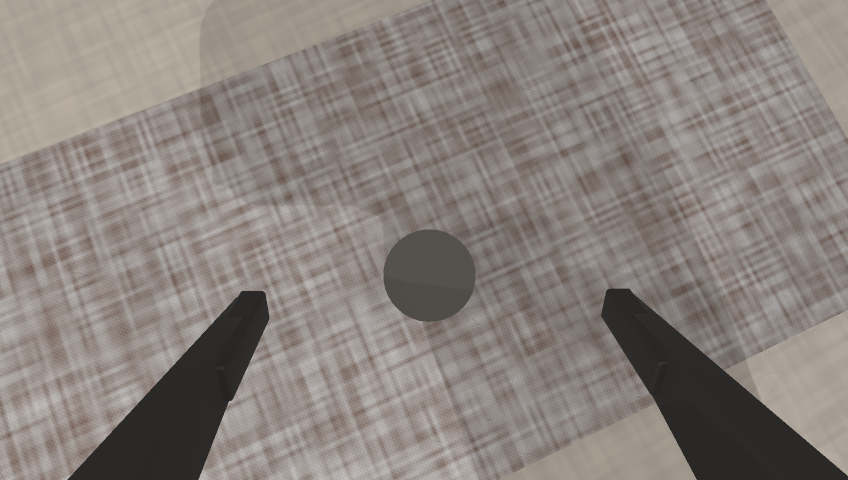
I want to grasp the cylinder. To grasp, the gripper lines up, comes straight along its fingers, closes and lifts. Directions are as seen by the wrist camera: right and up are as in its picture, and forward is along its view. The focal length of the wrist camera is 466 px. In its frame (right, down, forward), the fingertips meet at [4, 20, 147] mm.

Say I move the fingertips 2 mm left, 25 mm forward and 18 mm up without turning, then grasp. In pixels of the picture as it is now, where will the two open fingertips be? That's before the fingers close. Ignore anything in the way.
[286, 247] and [572, 245]

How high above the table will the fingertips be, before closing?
33 mm

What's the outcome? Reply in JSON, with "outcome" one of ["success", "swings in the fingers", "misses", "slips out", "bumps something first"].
{"outcome": "success"}

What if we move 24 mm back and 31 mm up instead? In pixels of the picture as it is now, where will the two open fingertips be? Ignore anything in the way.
[237, 200] and [636, 199]
